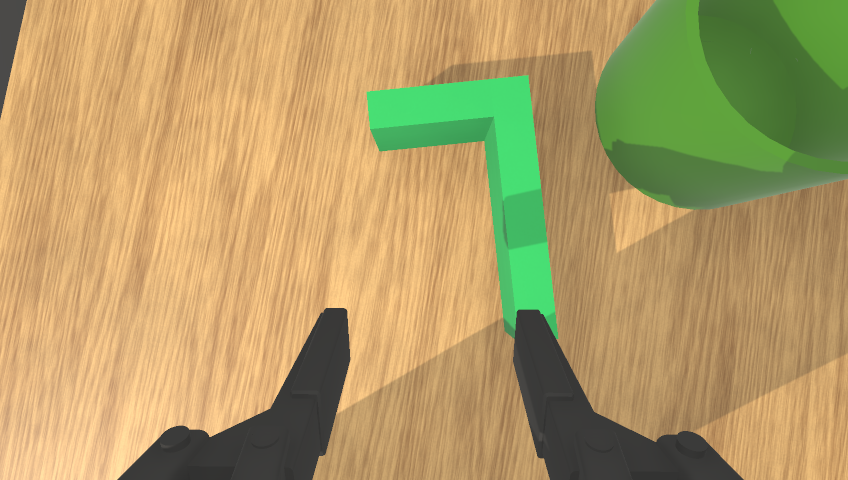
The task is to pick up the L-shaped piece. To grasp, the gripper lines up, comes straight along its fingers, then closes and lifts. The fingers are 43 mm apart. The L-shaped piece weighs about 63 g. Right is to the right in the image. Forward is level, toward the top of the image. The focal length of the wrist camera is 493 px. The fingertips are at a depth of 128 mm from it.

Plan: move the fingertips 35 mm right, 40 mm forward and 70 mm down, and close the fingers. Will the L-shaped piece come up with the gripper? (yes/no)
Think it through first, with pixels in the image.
Open fingertips: (464, 214) and (571, 214)
Their height above the table: 13 mm
Way in: clear.
The fingers overlap it by 26 mm from their tips.
Width at the pads: 16 mm
Once gripped, the pads press on it head-on.
Weight: about 63 g
Center of mass: (487, 181)
The pads can hold that.
Answer: yes

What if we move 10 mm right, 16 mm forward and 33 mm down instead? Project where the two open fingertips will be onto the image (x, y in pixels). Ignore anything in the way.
(395, 272) and (526, 273)

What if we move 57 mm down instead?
(374, 315) and (489, 316)

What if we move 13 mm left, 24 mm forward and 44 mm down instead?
(332, 251) and (454, 251)

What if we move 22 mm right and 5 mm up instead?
(434, 337) and (608, 339)
